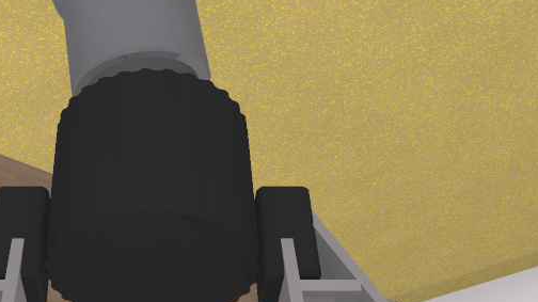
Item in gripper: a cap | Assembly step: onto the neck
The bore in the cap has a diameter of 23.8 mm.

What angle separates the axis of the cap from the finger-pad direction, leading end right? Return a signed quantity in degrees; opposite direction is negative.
0

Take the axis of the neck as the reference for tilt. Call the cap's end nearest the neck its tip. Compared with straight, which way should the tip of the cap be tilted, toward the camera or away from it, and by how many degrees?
Toward the camera, 13°

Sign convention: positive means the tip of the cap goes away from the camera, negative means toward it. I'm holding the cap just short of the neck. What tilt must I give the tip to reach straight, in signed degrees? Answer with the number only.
-13

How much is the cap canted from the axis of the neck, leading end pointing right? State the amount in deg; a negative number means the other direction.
7

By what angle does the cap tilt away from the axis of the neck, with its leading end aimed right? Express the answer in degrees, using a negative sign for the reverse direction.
7

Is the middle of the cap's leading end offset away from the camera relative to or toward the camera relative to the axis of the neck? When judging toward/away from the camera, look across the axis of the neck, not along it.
toward

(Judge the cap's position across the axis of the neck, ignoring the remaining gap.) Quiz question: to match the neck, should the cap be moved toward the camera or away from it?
Away from it
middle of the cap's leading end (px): [152, 135]
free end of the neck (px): [142, 89]
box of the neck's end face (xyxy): [75, 50, 208, 123]
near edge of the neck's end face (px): [136, 52]
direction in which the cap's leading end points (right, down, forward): [0.00, -0.77, 0.64]
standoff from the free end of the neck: 10.2 mm
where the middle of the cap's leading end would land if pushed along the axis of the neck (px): [143, 77]
